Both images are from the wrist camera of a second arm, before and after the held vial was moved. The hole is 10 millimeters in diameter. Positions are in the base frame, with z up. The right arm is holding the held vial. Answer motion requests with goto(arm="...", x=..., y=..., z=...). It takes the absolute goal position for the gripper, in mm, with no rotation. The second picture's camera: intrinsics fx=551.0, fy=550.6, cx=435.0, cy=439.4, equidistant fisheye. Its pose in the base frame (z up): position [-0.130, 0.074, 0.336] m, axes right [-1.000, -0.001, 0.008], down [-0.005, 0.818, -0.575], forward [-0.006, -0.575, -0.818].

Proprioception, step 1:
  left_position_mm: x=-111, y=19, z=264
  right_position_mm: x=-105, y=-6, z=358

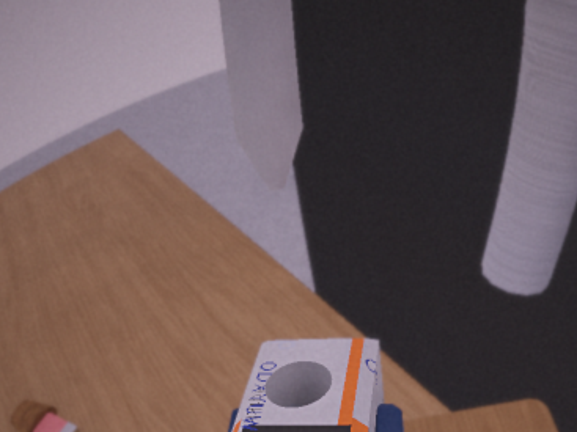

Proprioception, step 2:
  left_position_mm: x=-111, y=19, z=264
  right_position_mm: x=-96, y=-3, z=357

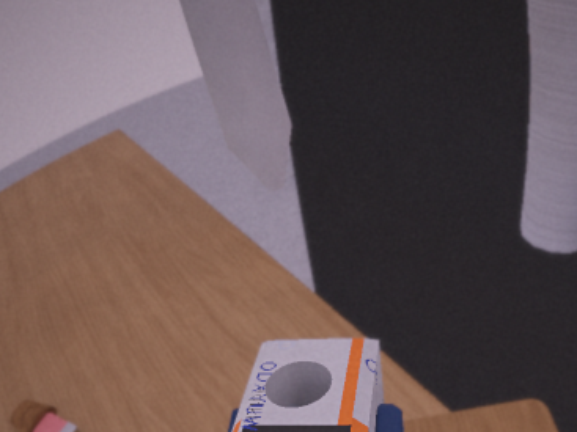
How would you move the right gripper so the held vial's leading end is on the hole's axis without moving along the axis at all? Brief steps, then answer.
Now at x=-96, y=-3, z=357
Move by x=-3, y=16, z=2
x: -96 - 3 = -99
y: -3 + 16 = 13
z: 357 + 2 = 359
=> goto(arm="right", x=-99, y=13, z=359)
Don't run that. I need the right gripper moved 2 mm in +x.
goto(arm="right", x=-94, y=-3, z=357)
